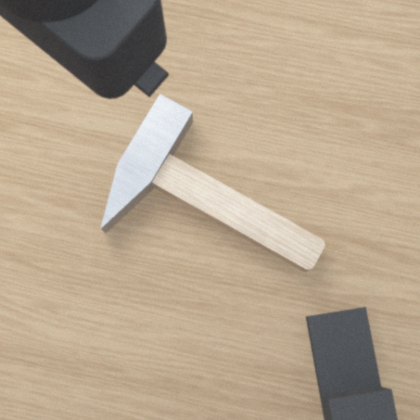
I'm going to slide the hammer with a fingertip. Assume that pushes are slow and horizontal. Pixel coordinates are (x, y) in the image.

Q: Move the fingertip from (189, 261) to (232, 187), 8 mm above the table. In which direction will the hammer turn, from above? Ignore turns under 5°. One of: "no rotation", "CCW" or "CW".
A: CCW
